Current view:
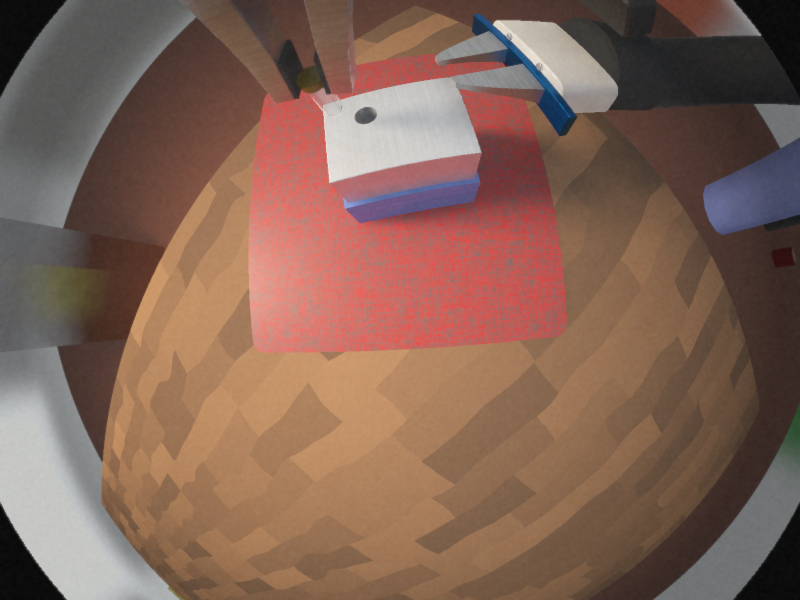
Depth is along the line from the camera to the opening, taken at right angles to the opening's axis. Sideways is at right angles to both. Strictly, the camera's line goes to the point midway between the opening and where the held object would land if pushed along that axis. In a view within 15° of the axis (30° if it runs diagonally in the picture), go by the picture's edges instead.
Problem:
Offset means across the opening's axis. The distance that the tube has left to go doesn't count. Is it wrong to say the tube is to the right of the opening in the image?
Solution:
Yes
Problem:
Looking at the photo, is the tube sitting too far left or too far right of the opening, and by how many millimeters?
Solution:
Too far left, 13.8 mm
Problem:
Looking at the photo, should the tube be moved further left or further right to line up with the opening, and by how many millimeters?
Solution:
Further right, 13.8 mm
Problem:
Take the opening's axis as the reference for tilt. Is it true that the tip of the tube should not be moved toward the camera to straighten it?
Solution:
No
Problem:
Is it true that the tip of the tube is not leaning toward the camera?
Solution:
Yes
